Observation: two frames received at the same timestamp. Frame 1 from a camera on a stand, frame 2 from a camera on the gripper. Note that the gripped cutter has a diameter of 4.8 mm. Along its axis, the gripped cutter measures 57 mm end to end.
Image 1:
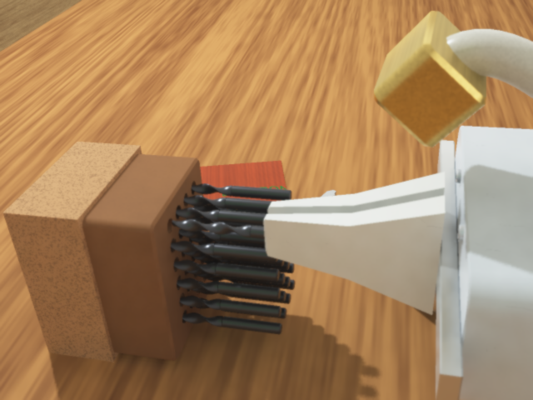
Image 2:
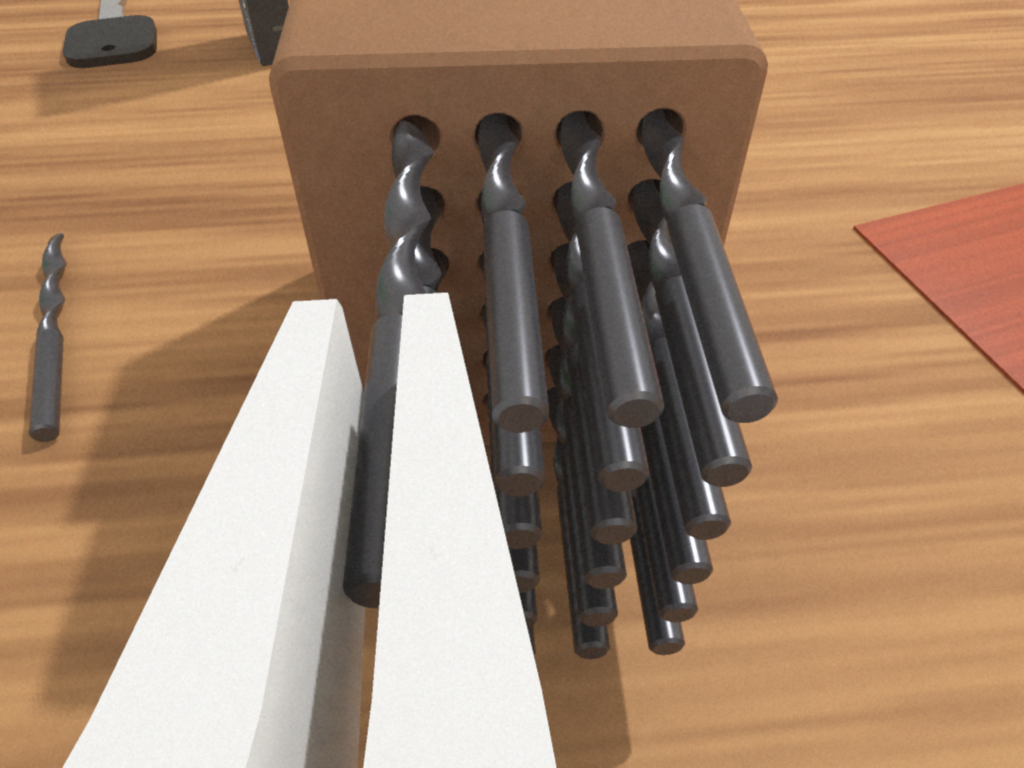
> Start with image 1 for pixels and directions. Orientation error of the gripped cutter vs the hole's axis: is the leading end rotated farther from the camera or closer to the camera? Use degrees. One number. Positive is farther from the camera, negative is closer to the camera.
1

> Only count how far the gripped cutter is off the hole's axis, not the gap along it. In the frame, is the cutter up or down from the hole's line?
It's up from the line in the frame.

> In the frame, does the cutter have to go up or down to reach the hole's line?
It has to go down in the frame.

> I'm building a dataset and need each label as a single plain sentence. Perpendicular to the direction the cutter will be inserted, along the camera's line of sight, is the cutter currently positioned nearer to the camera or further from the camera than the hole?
It is positioned nearer to the camera.

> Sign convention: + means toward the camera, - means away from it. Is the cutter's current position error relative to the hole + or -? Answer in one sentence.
The error is +.

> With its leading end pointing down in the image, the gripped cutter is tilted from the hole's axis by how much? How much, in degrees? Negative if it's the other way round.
-1

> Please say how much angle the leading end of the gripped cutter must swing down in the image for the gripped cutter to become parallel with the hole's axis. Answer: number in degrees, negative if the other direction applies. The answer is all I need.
1
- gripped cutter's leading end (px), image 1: (173, 223)
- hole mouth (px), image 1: (170, 225)
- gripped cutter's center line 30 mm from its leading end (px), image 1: (247, 231)
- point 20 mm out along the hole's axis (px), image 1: (218, 230)
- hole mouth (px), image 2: (416, 138)
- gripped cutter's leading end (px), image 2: (414, 136)
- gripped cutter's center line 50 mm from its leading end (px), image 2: (384, 504)
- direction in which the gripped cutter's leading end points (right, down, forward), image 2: [-0.04, -0.75, 0.66]
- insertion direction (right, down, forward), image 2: [-0.06, -0.75, 0.66]
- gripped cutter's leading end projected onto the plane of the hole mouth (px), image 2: (414, 128)
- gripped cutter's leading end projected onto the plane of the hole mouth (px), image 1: (169, 223)

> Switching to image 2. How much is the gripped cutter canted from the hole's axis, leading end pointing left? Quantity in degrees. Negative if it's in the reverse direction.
-1
